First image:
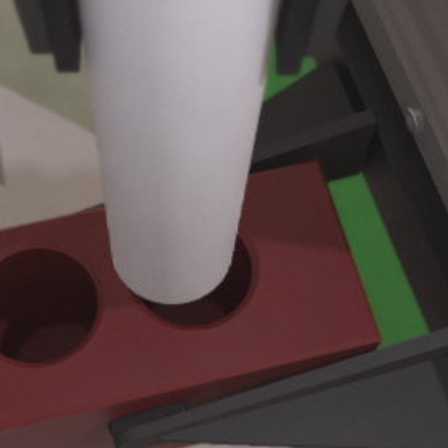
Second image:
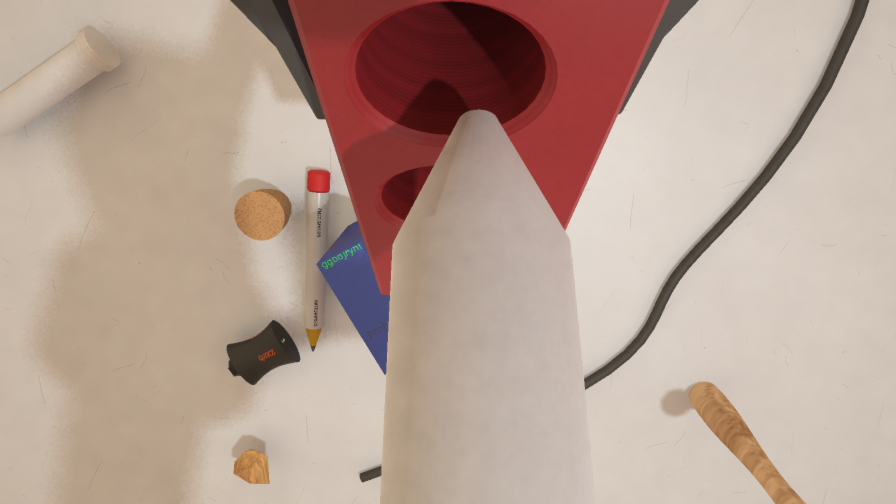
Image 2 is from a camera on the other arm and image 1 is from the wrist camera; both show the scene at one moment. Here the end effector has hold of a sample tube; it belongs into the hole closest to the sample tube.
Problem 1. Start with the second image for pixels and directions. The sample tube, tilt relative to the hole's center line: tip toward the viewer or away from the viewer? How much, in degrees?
0 degrees
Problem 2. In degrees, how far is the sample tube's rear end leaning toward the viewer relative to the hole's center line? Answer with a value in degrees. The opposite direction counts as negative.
0
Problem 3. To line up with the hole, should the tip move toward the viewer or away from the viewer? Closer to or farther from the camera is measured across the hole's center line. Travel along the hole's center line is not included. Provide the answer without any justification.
Toward
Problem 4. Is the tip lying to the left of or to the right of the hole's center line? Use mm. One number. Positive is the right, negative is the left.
3.1
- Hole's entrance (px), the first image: (191, 266)
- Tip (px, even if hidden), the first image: (170, 286)
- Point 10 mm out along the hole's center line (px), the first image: (193, 243)
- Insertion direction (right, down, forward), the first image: [0.01, 0.36, 0.93]
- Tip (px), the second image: (477, 122)
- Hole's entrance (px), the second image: (450, 86)
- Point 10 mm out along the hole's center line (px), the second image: (450, 162)
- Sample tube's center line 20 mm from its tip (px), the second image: (481, 279)
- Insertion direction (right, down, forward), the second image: [0.00, -0.91, 0.41]
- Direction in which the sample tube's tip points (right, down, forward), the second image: [0.00, -0.91, 0.41]
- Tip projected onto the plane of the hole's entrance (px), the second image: (477, 112)
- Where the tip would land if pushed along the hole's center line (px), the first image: (170, 289)
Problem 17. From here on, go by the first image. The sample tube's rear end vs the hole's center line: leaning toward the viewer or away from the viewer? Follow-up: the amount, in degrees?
0 degrees
